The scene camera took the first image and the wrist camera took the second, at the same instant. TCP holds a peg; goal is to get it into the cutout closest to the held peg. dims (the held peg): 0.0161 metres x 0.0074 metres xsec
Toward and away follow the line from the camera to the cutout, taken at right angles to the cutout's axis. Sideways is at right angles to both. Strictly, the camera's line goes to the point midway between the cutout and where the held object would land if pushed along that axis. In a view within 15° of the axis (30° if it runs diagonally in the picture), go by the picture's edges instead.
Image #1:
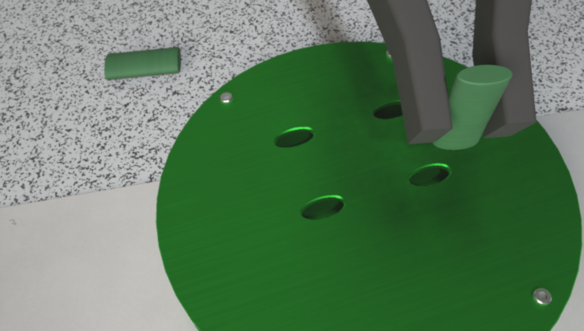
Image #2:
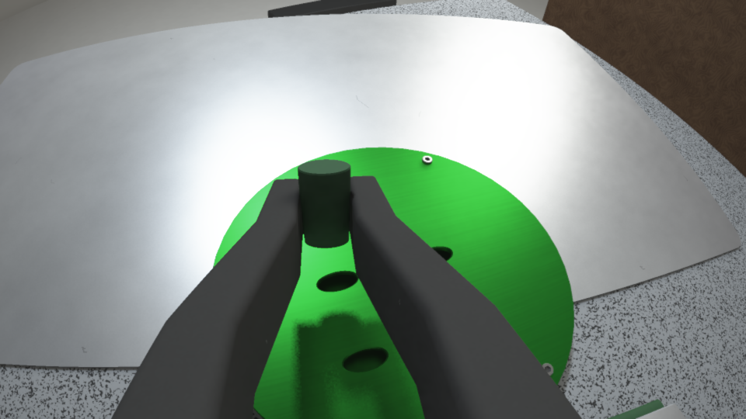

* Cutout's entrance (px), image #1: (429, 174)
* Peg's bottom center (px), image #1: (455, 141)
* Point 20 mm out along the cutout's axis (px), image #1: (439, 144)
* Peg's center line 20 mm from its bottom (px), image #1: (470, 106)
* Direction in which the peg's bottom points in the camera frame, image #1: [0.02, 0.51, 0.86]
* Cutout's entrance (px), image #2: (337, 281)
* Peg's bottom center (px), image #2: (326, 241)
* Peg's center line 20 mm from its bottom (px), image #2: (325, 202)
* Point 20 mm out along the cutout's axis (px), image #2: (338, 254)
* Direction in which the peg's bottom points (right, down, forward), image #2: [-0.06, 0.69, 0.72]
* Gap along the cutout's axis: 0.0247 m
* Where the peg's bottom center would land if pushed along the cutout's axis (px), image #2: (327, 275)
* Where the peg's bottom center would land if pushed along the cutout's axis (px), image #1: (441, 179)
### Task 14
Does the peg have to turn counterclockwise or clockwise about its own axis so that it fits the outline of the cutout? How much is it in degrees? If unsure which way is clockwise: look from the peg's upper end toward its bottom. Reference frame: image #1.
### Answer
Counterclockwise, 13 degrees
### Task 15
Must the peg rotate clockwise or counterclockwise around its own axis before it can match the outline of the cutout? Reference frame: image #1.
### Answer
Counterclockwise
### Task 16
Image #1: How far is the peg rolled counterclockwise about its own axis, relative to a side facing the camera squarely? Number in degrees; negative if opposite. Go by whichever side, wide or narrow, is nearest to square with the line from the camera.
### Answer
32
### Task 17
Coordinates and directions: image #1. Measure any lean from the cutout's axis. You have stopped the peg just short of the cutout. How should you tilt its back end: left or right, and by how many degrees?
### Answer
Left, 3°
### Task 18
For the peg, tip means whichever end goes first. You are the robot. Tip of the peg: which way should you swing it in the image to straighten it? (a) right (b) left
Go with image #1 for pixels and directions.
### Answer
a
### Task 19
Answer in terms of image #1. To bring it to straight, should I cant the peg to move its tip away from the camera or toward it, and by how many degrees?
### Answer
Tip toward the camera, 3°
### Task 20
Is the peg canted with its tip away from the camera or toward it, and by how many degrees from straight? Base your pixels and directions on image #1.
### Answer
Tip away from the camera, 3°
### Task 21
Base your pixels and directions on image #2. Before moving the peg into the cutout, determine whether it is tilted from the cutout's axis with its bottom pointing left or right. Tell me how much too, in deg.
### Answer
Right, 1 degree
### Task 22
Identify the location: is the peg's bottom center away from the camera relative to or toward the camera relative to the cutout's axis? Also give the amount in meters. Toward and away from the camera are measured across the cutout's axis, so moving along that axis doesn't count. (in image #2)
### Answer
Away, 0.0025 m
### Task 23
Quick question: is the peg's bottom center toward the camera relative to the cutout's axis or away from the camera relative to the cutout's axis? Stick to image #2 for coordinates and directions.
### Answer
Away
